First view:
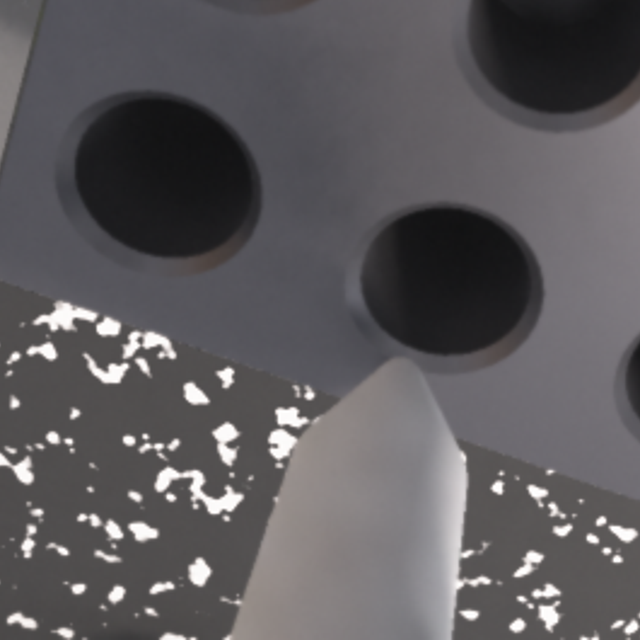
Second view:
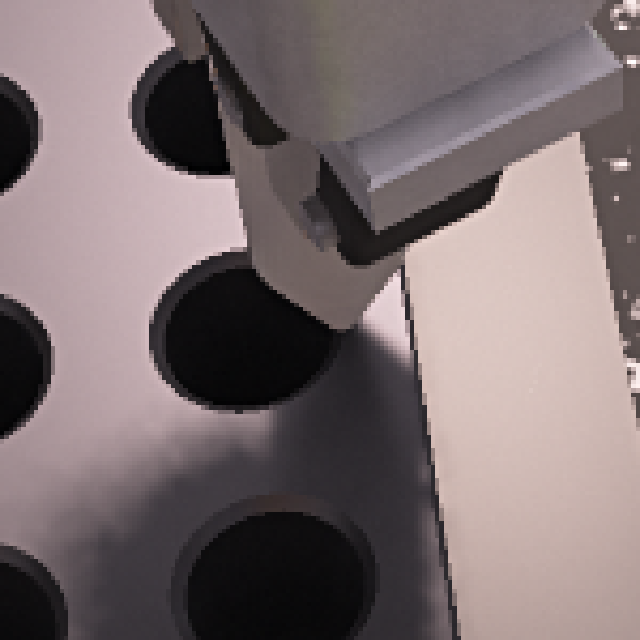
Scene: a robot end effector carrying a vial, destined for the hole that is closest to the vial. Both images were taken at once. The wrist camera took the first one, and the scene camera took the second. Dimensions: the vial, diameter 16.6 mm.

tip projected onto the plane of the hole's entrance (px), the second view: (343, 321)
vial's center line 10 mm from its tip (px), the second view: (333, 263)
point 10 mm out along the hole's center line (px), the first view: (434, 349)
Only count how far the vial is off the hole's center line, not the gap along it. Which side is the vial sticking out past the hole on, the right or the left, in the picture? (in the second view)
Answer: right
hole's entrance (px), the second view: (246, 328)
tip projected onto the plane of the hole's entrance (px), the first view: (402, 364)
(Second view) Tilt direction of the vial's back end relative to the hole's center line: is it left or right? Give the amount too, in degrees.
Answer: right, 1°
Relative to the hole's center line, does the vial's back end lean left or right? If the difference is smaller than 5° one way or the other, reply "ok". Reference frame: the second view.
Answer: ok
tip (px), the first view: (400, 373)
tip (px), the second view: (342, 313)
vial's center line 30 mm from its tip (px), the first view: (347, 619)
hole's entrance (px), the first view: (444, 291)
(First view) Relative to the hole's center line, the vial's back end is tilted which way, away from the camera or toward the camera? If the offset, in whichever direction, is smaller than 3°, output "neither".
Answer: neither
